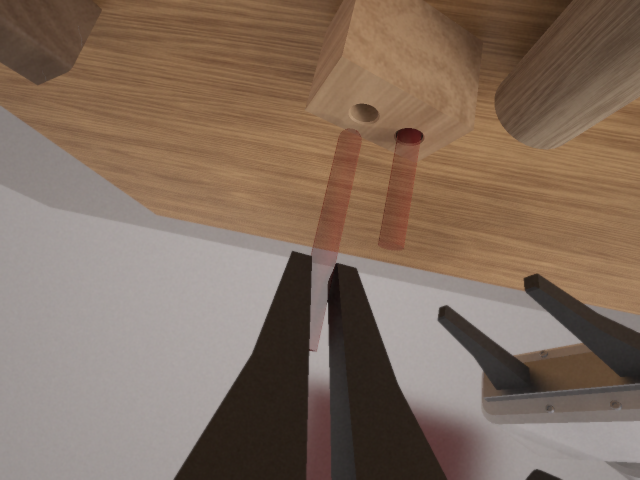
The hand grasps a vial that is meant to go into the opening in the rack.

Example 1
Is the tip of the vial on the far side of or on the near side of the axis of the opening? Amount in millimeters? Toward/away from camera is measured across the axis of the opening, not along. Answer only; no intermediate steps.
Far side, 6.1 mm
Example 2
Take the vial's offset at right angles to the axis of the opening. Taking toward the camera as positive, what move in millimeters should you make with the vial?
6.1 mm
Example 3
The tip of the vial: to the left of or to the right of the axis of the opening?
Left
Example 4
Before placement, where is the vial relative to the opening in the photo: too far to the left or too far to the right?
It's too far to the left.
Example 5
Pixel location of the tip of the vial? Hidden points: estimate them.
(352, 130)
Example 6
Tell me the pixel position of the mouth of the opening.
(363, 114)
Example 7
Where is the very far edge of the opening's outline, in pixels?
(361, 123)
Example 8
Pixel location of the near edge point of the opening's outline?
(366, 105)
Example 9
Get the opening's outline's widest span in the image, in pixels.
28 px
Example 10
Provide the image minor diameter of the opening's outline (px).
18 px
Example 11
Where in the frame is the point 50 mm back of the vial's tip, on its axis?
(321, 266)
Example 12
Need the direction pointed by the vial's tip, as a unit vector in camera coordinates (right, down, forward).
[0.22, -0.94, 0.25]
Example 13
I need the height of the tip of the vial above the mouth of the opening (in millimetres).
2.9 mm
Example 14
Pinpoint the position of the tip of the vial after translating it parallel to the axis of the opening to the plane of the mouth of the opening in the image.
(353, 123)
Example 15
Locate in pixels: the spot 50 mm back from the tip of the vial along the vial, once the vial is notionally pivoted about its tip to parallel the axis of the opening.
(322, 266)
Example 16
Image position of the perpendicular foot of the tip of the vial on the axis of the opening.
(362, 121)
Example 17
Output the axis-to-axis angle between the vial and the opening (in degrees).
1°
